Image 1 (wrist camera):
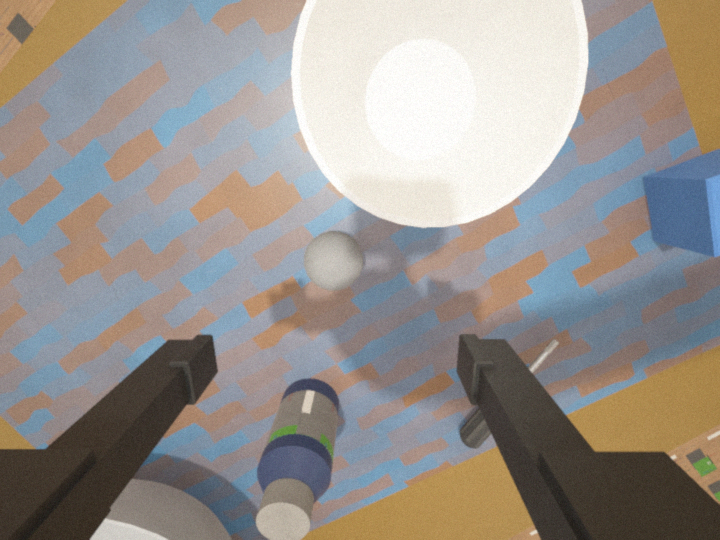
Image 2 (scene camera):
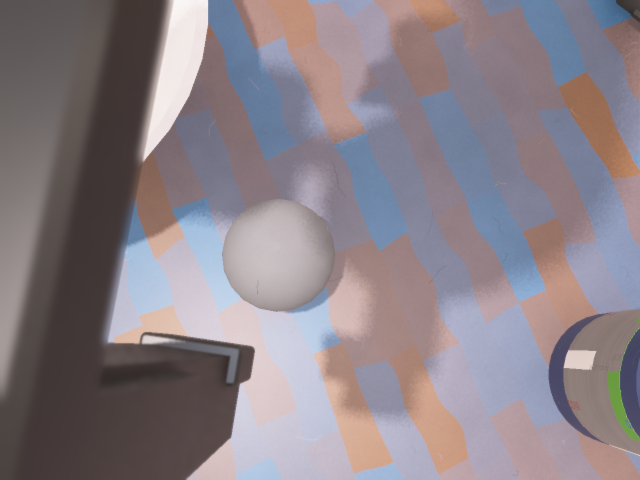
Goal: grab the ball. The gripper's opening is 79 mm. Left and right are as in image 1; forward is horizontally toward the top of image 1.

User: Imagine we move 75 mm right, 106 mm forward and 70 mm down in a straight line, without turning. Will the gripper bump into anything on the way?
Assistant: No
